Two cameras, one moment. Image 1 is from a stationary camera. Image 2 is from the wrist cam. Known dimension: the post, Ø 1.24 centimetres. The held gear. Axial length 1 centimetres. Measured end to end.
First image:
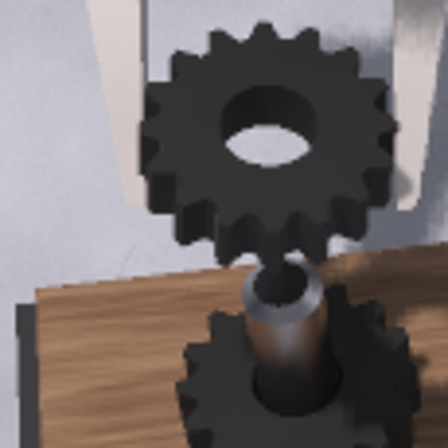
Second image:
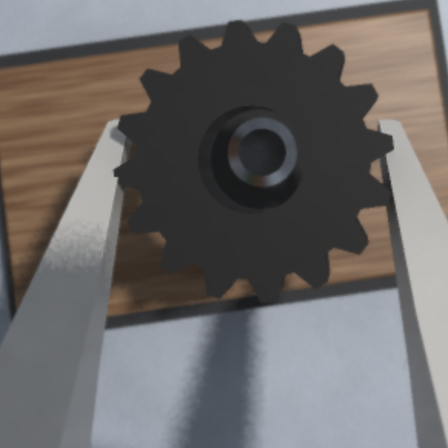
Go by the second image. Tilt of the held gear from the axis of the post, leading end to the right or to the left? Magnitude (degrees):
Right, 7°

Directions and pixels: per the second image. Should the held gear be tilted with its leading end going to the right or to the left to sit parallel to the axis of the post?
Left

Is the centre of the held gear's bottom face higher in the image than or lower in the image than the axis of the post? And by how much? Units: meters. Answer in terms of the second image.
Lower, 0.0011 m

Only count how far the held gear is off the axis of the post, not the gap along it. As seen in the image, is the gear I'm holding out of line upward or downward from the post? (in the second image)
downward

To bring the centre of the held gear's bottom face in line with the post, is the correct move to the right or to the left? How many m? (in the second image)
Right, 0.0006 m

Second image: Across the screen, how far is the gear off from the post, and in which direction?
0.6 mm to the left
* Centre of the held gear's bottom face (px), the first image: (267, 165)
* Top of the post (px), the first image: (280, 283)
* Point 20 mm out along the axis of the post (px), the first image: (268, 208)
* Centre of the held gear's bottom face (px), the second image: (259, 159)
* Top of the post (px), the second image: (262, 152)
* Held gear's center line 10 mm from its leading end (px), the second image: (251, 159)
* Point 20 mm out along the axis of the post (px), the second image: (263, 151)
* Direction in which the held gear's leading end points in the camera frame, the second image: [0.12, 0.07, 0.99]
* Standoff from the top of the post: 0.0296 m
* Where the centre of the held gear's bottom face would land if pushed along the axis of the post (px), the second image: (258, 158)
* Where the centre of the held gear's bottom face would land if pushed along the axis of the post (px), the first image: (285, 277)

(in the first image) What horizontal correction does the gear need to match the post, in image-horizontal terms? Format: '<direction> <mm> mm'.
left 0.8 mm

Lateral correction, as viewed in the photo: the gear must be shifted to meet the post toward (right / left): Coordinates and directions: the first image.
Left
